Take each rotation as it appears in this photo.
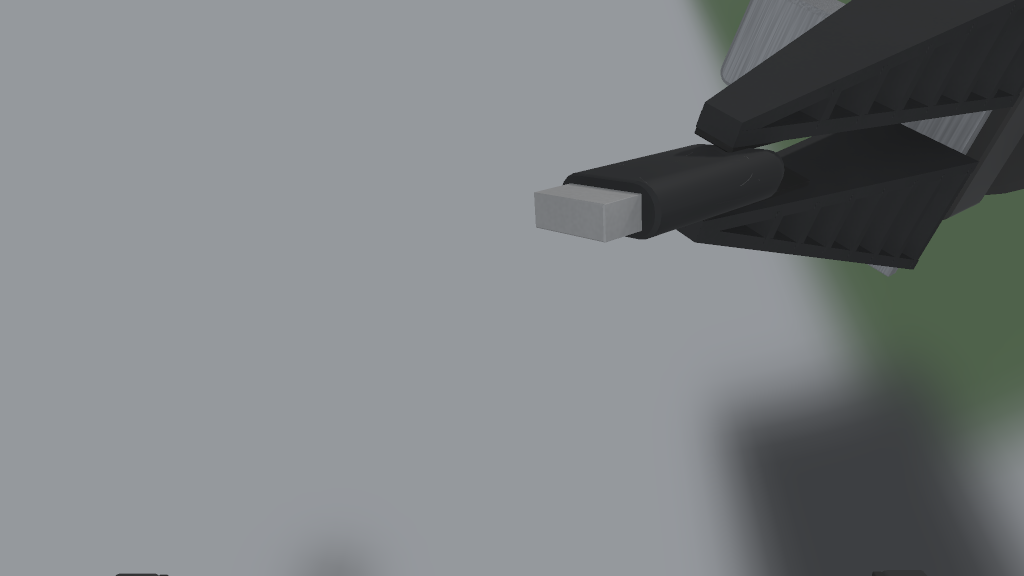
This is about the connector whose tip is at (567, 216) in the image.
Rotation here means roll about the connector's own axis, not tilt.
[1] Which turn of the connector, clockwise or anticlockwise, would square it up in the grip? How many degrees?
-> clockwise, 23°
